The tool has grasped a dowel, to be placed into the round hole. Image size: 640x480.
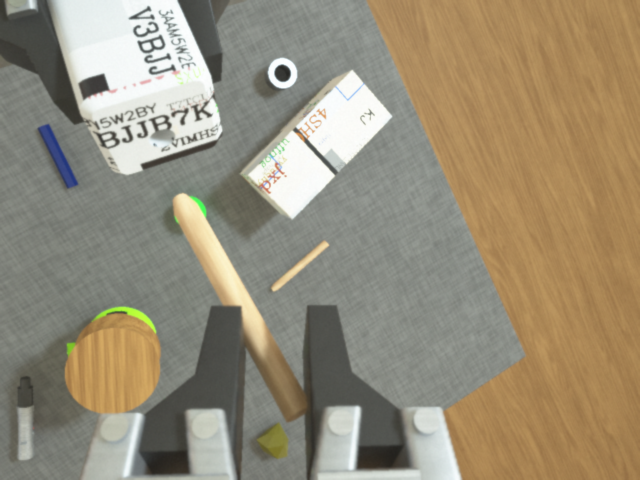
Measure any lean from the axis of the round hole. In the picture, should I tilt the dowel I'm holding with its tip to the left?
No
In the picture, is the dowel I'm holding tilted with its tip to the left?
Yes
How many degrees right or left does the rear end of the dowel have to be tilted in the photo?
7° left.
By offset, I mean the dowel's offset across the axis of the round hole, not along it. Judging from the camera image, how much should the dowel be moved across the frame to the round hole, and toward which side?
1 mm toward the right
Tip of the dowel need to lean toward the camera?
Yes
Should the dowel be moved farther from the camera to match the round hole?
Yes
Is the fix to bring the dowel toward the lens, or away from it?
Away from the lens, 1 mm.
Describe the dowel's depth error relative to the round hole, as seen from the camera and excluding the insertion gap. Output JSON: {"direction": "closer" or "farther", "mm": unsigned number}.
{"direction": "closer", "mm": 1}
